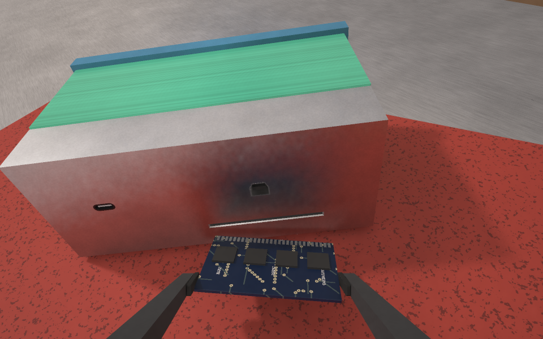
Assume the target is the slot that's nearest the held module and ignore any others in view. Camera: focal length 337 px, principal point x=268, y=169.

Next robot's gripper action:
Swing the held module's rear end 6.4° right and 20.4° away from the camera, pivoting on its leading end. Turn it 7.7° counterclockwise, as seen from its rear end. Move the held module 3 mm left and 3 mm towards the camera. Then slide it straight in.
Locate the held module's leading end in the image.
x=273, y=240
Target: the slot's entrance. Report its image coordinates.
x=265, y=219
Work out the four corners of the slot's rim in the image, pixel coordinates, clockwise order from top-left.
x=210, y=224, x=321, y=212, x=321, y=215, x=211, y=227
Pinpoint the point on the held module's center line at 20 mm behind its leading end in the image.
x=270, y=266
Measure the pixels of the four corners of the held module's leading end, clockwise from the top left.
x=217, y=235, x=331, y=242, x=330, y=245, x=217, y=238
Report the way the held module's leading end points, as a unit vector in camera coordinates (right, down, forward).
[0.08, -0.38, 0.92]
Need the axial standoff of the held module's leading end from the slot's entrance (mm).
11
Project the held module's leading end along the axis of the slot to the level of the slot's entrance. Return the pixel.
x=272, y=222
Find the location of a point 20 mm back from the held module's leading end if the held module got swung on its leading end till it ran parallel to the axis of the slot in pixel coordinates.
x=275, y=277
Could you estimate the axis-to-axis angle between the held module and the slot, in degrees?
21.3
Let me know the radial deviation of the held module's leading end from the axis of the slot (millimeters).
4
